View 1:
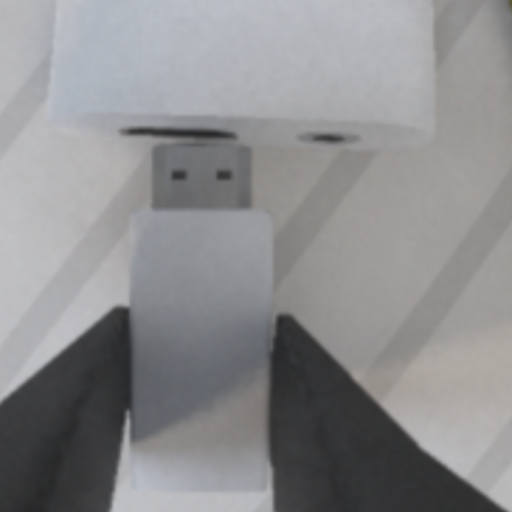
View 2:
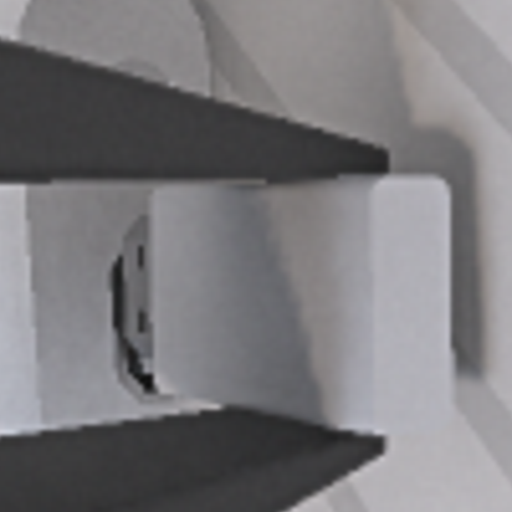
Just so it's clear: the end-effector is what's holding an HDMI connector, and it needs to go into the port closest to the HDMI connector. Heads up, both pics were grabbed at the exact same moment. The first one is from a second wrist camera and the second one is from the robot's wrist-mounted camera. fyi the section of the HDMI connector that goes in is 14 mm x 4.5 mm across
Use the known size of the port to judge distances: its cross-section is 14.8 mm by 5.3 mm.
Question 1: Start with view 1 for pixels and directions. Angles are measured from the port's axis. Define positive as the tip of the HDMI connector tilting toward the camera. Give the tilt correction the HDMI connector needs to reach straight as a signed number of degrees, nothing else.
-2
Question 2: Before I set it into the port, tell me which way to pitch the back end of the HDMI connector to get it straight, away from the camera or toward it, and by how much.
Toward the camera by 2°
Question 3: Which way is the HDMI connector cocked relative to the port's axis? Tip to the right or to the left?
left
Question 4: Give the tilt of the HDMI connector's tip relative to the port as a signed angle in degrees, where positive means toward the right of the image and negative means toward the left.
-2°
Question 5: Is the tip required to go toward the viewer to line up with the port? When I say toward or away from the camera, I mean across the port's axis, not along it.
no
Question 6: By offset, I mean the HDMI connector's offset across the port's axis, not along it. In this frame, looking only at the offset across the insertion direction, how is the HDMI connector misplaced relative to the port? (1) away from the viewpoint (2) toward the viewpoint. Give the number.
2
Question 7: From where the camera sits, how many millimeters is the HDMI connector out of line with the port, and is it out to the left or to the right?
4 mm, to the right
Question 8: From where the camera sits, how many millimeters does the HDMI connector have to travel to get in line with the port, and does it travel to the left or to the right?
4 mm, to the left
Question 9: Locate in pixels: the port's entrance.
[177, 132]
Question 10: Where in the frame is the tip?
[202, 146]
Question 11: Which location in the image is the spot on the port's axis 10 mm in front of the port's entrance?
[173, 202]
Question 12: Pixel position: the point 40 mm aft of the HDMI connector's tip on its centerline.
[199, 431]
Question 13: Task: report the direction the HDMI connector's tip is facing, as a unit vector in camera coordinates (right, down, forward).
[0.01, -1.00, 0.09]
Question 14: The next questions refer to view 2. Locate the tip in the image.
[144, 286]
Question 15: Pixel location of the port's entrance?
[148, 320]
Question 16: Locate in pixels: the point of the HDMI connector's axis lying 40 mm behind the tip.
[356, 301]
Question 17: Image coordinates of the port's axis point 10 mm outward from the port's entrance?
[189, 329]
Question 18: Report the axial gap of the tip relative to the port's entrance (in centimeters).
0.2 cm
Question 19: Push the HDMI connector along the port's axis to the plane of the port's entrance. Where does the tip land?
[136, 284]
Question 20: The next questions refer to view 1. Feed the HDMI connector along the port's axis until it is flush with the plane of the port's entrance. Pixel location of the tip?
[202, 132]
